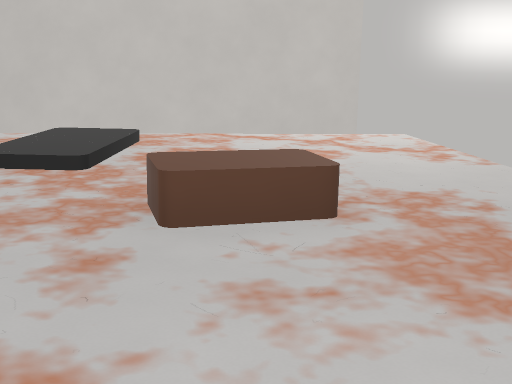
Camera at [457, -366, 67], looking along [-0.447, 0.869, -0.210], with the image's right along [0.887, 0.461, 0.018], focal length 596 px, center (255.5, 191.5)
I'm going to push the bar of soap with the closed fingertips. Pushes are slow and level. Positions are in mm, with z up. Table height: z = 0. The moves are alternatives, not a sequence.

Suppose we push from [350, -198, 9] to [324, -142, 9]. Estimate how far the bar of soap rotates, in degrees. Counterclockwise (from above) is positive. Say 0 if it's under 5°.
-10

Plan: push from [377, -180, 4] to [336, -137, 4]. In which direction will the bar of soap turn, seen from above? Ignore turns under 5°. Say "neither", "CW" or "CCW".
neither

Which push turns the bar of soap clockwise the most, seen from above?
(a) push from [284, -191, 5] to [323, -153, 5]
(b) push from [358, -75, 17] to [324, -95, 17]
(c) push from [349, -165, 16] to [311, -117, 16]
(c)
